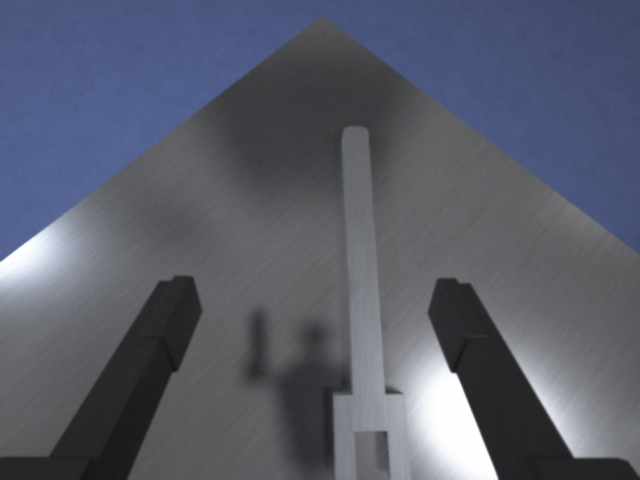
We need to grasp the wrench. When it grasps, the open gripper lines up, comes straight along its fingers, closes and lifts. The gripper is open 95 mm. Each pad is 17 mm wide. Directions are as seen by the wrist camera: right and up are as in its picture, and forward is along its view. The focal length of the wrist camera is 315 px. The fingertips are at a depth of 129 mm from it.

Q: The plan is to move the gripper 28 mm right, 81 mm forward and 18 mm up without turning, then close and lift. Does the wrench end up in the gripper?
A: Yes.

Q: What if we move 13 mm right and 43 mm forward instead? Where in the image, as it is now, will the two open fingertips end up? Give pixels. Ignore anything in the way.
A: (252, 280) and (427, 281)

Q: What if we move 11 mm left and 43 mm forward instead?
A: (209, 280) and (383, 282)

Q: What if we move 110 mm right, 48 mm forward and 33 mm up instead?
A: (428, 220) and (597, 221)

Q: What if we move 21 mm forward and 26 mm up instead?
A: (216, 231) and (415, 233)
